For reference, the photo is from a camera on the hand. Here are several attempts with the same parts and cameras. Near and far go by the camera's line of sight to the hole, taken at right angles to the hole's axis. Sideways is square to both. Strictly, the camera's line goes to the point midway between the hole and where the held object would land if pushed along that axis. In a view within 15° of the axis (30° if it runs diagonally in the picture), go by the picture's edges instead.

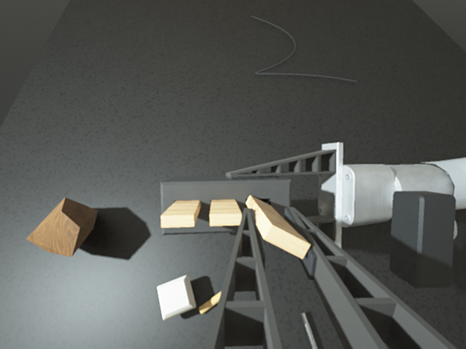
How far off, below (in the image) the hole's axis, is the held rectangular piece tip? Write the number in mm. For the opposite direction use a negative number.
0.1
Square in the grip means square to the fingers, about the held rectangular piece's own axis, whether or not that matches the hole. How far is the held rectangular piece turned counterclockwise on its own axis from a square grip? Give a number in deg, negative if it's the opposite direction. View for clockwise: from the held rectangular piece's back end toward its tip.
-28
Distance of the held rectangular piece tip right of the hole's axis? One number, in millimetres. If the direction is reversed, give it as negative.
-0.4
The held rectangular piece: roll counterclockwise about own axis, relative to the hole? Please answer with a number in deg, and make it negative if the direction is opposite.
-28
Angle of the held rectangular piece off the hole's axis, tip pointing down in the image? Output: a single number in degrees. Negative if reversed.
0

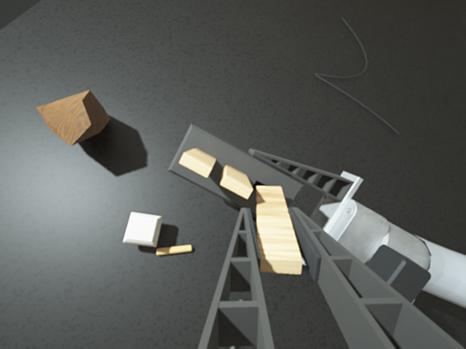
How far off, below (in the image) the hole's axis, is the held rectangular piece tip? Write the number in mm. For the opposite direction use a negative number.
-1.7
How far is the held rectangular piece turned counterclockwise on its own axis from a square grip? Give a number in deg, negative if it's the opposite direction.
1
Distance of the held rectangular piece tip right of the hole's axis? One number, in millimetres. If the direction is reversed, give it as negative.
1.4
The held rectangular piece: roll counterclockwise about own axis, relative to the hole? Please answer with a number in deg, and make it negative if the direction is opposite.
29
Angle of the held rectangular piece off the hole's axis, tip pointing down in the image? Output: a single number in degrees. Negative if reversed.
-9

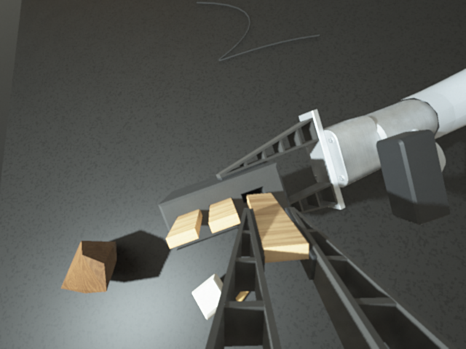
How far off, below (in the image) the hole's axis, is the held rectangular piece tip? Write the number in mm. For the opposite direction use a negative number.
0.6
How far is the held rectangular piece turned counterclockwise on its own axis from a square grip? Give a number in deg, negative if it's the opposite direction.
5
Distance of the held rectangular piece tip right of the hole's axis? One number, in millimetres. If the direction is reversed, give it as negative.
2.1
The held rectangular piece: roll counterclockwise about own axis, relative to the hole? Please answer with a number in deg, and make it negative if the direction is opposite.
-13
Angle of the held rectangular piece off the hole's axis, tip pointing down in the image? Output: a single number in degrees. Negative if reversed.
-5

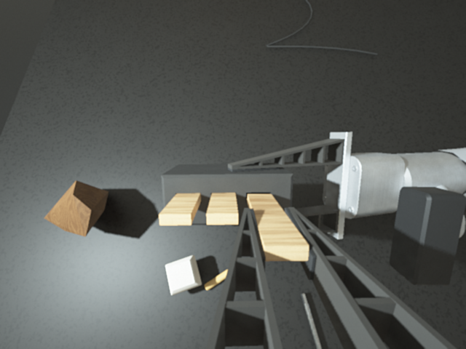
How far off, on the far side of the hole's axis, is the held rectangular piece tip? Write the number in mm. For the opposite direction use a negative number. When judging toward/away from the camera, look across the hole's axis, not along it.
0.0
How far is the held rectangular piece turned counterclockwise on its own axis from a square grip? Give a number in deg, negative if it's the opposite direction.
0
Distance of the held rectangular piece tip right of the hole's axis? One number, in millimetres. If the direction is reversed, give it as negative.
0.0
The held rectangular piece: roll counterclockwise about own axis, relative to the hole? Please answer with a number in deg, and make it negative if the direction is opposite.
0
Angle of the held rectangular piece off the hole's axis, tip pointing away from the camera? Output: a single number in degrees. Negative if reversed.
0
